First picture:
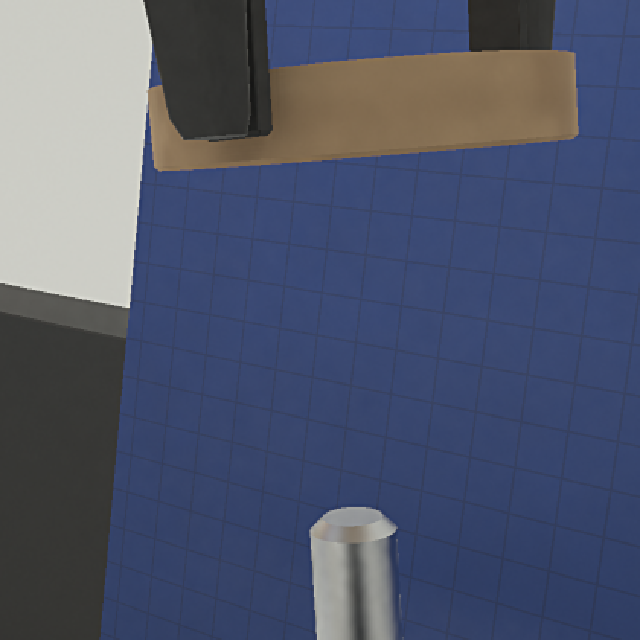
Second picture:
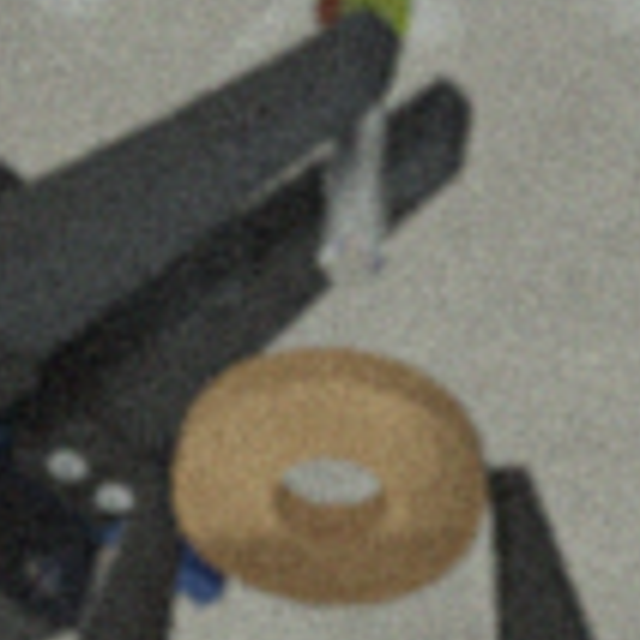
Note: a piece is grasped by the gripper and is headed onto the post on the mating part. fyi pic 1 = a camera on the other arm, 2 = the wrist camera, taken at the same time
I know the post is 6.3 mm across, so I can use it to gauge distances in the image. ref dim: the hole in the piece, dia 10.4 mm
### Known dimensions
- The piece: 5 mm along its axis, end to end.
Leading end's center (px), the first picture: [362, 154]
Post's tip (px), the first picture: [352, 516]
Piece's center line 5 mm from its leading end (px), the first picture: [357, 79]
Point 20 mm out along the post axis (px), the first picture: [336, 244]
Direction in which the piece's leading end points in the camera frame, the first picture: [0.08, 0.99, 0.13]
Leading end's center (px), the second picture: [333, 462]
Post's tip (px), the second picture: [352, 266]
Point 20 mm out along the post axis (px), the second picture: [345, 388]
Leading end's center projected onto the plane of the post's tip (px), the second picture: [342, 296]
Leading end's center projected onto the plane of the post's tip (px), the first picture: [383, 530]
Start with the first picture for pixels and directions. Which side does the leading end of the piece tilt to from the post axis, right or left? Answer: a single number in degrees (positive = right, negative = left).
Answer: 1
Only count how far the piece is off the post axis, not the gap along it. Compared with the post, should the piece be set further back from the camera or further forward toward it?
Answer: Further back
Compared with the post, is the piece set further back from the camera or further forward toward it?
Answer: Further forward
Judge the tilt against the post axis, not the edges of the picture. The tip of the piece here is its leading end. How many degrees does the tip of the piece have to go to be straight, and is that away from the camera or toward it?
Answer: 2°, toward the camera
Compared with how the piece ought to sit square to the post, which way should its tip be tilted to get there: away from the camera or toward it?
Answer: Toward it
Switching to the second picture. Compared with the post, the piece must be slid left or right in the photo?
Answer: Right
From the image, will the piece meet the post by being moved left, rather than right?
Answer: No
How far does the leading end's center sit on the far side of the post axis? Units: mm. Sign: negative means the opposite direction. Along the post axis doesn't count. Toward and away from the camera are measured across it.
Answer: 3.9
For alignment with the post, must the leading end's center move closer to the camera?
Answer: Yes
